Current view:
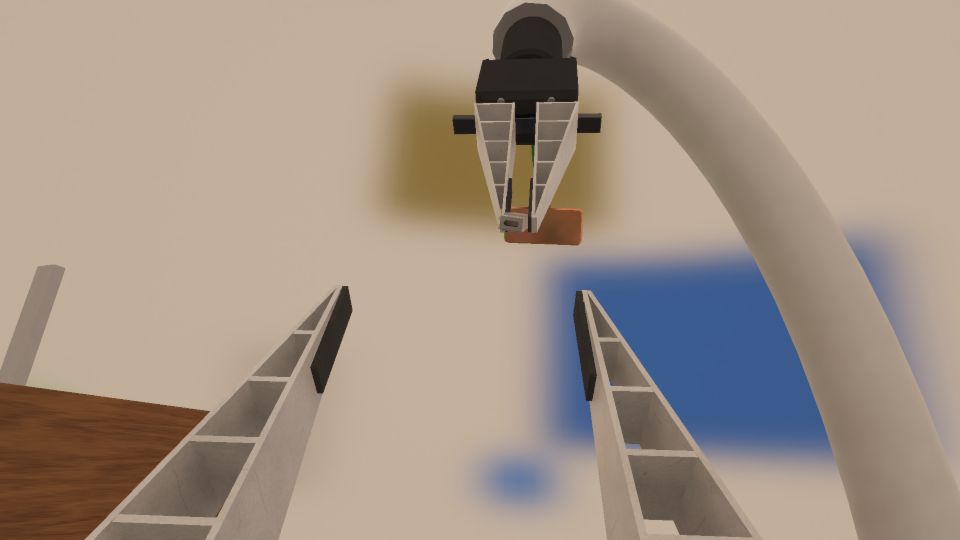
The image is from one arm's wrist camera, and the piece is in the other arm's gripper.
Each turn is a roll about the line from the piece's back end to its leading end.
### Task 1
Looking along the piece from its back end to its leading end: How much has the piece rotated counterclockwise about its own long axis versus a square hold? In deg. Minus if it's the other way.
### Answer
7
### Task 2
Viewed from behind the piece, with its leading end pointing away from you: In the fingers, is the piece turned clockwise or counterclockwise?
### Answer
Counterclockwise
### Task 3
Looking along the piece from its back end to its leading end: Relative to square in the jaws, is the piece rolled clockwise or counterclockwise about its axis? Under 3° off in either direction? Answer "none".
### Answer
Counterclockwise
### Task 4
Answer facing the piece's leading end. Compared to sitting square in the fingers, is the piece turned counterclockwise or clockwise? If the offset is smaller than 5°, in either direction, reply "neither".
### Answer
Clockwise
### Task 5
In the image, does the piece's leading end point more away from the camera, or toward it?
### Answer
Toward
